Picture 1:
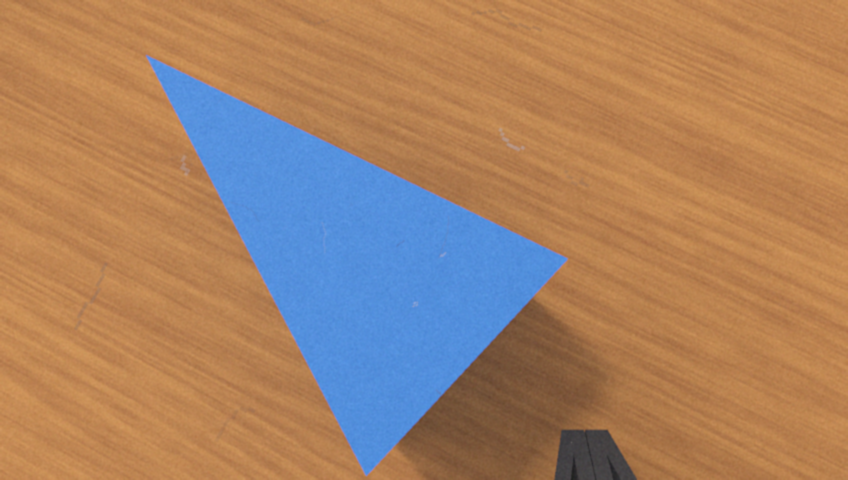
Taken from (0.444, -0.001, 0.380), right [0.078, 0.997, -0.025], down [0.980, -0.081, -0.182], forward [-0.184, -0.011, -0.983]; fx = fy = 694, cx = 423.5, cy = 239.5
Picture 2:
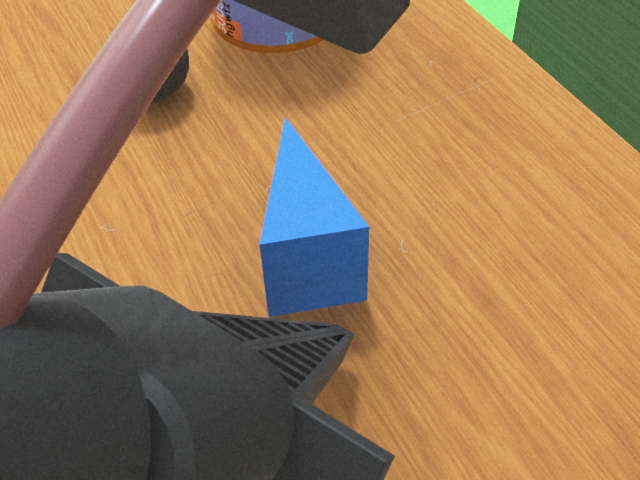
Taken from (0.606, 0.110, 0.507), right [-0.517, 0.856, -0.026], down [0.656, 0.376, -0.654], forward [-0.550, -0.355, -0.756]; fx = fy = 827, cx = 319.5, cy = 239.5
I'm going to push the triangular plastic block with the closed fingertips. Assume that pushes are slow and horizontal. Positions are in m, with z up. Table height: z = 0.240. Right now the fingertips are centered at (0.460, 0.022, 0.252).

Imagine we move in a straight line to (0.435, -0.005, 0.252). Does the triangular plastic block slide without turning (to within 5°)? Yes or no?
Yes

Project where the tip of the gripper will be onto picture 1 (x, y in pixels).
(416, 319)

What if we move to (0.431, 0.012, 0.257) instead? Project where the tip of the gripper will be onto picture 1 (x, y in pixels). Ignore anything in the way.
(509, 287)

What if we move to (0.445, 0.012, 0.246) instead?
(510, 371)

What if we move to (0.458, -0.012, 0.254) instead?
(388, 458)
